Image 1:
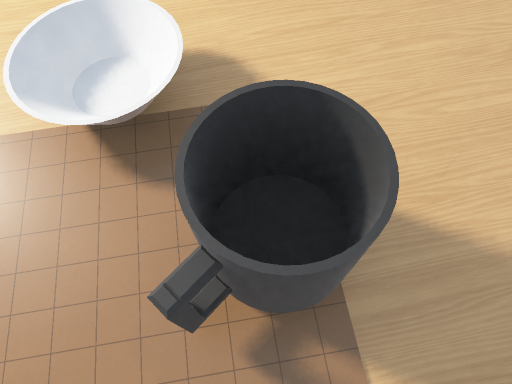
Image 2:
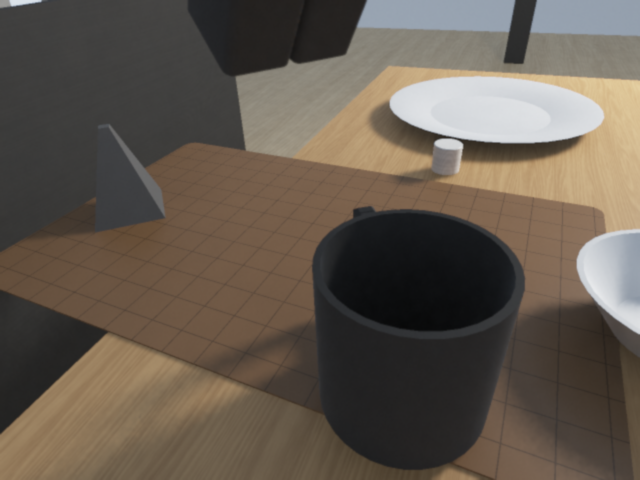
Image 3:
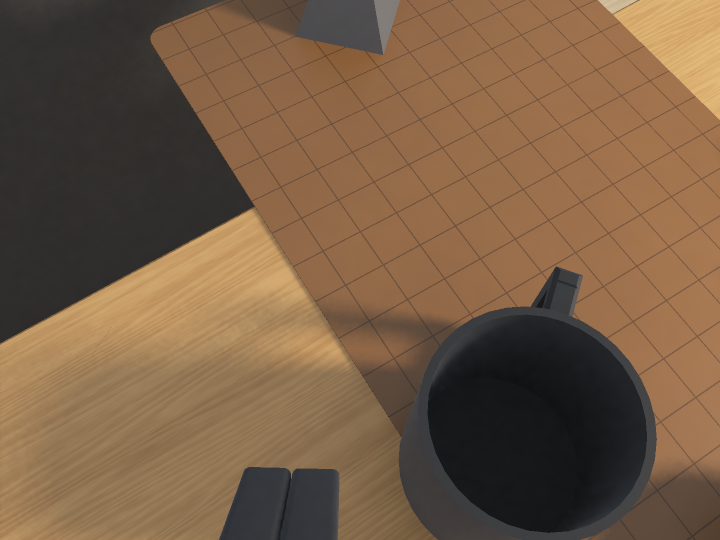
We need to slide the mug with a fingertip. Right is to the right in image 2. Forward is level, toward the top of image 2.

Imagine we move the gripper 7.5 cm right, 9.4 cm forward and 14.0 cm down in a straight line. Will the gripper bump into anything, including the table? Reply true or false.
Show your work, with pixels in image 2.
Path of the gripper's tip: [269, 32] to [469, 300]
Height above the table: 19.2 cm to 5.2 cm
After 15.9 cm, a finger hits the mug at [515, 274].
Answer: true
